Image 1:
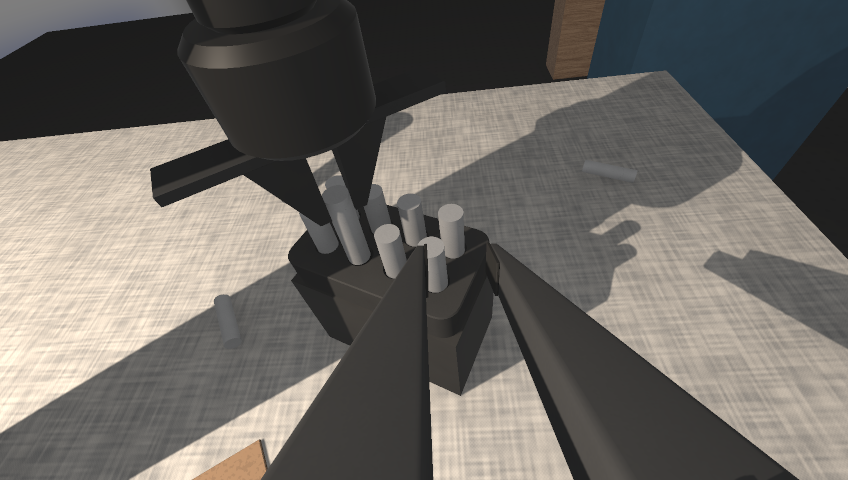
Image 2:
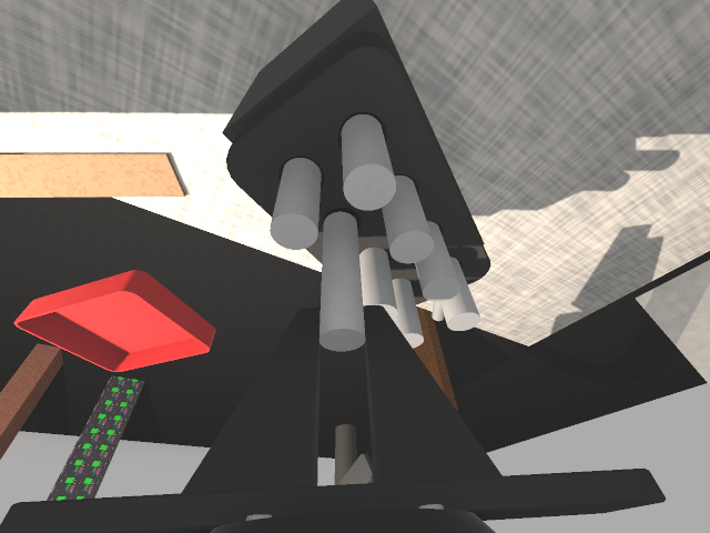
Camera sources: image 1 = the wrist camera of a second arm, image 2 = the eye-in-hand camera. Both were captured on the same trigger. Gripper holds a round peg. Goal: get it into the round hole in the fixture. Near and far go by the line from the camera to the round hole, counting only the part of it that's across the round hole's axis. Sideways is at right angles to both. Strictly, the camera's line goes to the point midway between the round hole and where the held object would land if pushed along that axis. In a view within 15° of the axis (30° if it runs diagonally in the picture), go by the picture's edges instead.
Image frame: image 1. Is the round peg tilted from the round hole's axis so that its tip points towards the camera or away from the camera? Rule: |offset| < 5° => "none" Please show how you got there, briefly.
If it were straight, the round peg would be seen about 41° from end-on
It's seen about 39° from end-on
Its rear end leans 41 - 39 = 2° towards the camera, so its tip points away from the camera
Answer: none
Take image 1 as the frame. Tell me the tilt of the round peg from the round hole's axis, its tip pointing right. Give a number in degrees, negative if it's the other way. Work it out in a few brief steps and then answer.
Tip at (359, 255)
50 mm back along its center line: (338, 203)
If it were straight, that would be at (337, 201)
The difference has a component of 0.1 px right
At about 1.8 px/mm, that's 0.1 / 1.8 = 0.1 mm
Its rear end leans asin(0.1 / 50) = 0° that way
Answer: 0
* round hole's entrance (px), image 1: (360, 255)
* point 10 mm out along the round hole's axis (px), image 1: (356, 245)
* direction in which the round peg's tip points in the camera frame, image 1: [0.10, 0.62, 0.78]
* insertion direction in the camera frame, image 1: [0.11, 0.64, 0.76]
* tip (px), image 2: (340, 225)
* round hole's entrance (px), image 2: (342, 224)
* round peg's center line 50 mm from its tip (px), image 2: (342, 321)
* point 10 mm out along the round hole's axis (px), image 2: (342, 238)
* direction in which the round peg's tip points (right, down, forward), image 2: [-0.04, -0.74, 0.67]
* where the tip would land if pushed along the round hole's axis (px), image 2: (340, 224)
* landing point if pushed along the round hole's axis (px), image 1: (359, 256)
